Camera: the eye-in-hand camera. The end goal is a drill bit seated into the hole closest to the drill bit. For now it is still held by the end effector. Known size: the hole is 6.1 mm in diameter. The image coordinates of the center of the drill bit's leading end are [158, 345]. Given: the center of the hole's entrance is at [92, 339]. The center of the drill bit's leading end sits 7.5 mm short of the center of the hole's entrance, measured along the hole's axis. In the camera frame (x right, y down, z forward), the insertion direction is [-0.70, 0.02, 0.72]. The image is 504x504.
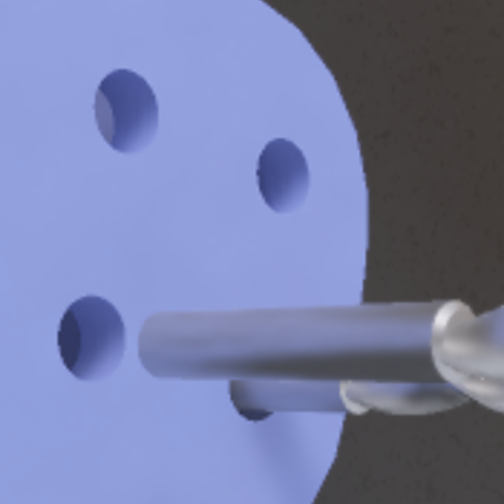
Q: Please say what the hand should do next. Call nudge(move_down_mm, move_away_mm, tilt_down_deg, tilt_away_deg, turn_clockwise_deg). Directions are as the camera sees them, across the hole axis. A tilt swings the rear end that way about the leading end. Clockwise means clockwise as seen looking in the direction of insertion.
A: nudge(-0.5, 0.5, 0, 0, 0)
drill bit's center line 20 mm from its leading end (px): [397, 342]
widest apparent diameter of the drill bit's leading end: 54 px
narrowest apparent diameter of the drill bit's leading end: 40 px
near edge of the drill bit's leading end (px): [138, 345]
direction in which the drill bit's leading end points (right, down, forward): [-0.70, 0.02, 0.72]
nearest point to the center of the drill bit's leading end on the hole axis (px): [164, 337]
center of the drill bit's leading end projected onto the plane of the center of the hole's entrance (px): [86, 346]
